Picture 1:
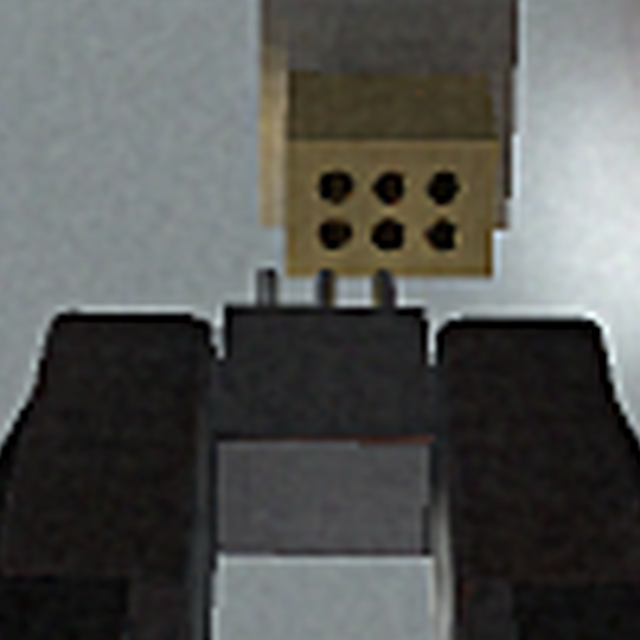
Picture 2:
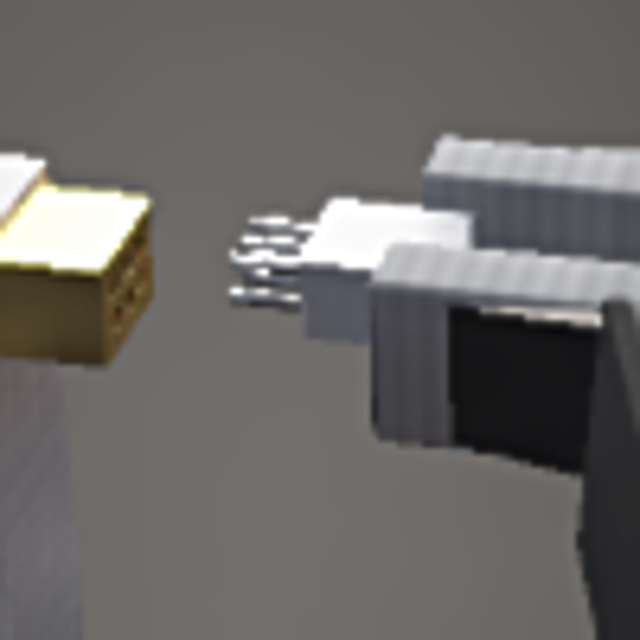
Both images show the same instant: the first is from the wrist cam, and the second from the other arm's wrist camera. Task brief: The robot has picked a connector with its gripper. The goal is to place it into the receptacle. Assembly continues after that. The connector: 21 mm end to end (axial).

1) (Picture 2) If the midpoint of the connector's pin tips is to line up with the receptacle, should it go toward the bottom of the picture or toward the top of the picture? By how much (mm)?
down, 3.2 mm

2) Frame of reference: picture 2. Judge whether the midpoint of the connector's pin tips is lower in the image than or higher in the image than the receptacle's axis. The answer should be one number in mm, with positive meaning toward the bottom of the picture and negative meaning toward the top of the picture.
-3.2

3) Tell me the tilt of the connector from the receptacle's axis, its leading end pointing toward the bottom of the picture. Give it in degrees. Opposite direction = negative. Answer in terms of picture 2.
0.0

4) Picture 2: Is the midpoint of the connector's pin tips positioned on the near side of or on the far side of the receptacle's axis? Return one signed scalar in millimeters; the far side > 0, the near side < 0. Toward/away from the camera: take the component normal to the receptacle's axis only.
2.9

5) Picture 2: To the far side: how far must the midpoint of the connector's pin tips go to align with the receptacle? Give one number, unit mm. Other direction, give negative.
-2.9

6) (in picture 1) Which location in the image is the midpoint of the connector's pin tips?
(325, 303)

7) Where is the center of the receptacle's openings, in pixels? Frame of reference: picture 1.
(390, 211)

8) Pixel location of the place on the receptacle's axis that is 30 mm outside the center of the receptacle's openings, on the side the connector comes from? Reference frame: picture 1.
(402, 472)

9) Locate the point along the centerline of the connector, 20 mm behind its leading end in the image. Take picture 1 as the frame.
(323, 490)

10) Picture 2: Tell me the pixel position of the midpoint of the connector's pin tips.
(243, 260)

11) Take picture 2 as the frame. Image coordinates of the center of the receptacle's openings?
(128, 282)

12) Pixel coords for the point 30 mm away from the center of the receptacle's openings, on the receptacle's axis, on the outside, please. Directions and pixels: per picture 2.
(448, 318)

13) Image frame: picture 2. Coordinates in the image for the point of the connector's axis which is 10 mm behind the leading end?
(349, 271)

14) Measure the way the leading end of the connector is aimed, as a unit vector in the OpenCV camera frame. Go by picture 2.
[-0.95, -0.05, 0.32]

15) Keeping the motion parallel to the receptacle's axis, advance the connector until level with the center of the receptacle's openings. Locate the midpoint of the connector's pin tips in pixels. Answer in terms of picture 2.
(141, 249)

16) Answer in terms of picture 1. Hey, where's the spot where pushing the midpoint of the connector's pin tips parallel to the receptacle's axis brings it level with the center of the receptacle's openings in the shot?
(326, 227)
